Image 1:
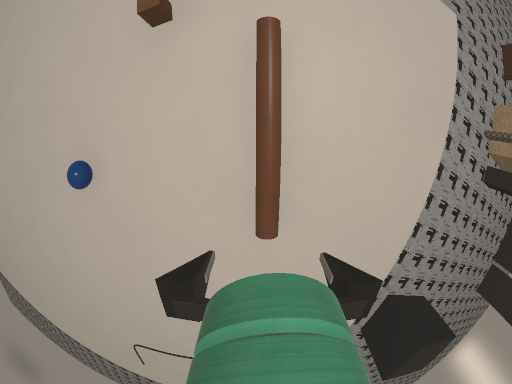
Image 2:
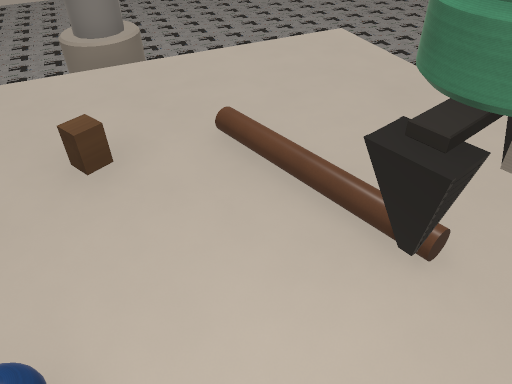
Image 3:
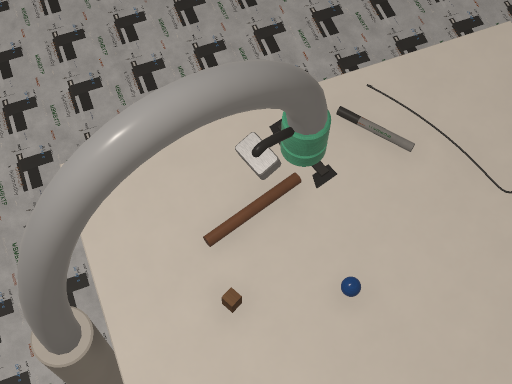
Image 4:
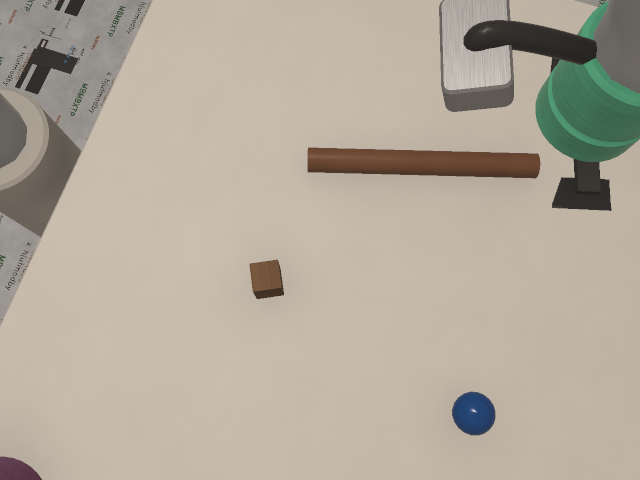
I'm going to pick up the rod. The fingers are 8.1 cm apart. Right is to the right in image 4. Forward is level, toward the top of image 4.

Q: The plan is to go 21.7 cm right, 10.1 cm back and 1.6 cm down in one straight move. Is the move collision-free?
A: Yes.
